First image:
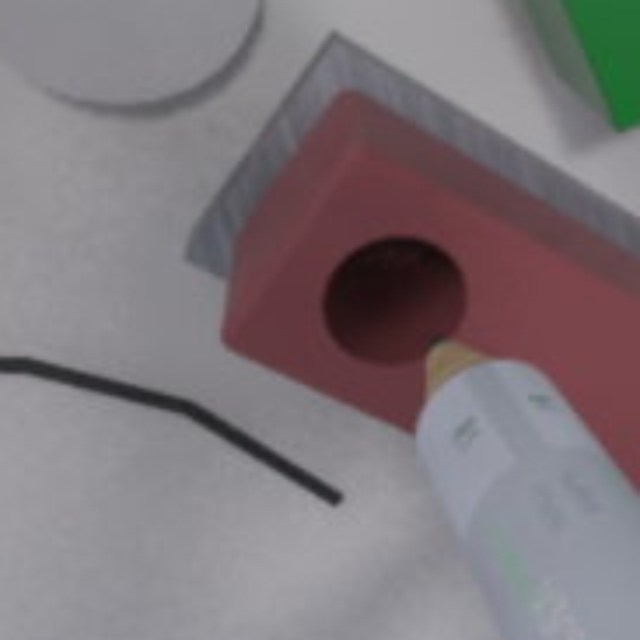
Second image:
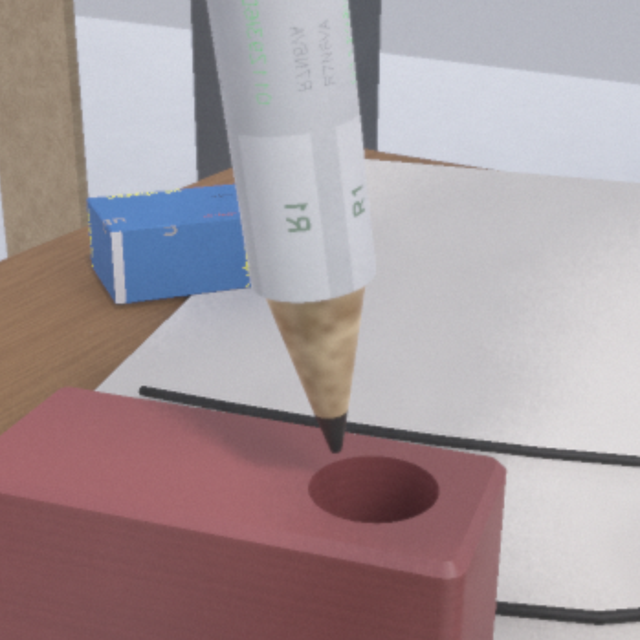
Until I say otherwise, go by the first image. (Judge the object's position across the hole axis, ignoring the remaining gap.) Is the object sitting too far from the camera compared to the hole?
Yes

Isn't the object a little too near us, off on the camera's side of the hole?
No

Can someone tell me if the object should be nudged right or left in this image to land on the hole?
It should be nudged left.

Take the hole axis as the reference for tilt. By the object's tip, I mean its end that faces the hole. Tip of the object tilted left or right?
Left

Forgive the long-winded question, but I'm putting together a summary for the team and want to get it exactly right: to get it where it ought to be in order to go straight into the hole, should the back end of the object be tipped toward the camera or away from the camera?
Toward

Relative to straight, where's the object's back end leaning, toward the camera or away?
It's leaning away from the camera.
